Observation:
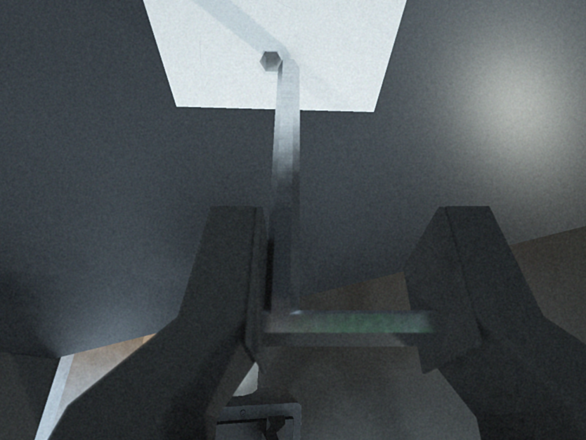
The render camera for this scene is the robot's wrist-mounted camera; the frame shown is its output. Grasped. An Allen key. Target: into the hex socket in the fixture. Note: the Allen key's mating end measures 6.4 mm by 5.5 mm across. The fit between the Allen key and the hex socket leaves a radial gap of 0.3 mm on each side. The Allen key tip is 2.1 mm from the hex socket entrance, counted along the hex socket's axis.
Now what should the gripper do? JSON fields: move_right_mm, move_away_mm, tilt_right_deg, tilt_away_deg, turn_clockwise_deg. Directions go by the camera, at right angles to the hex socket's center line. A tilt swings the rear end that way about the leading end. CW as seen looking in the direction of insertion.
{"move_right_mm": -5.2, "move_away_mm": 0.2, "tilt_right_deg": 2, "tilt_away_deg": 1, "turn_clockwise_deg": 3}
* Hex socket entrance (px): (271, 63)
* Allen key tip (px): (288, 67)
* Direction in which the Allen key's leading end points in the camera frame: [0.00, -0.86, 0.52]
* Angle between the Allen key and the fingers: 0°
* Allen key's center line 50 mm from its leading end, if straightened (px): (291, 204)
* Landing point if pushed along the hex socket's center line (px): (288, 63)
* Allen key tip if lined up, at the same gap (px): (271, 67)
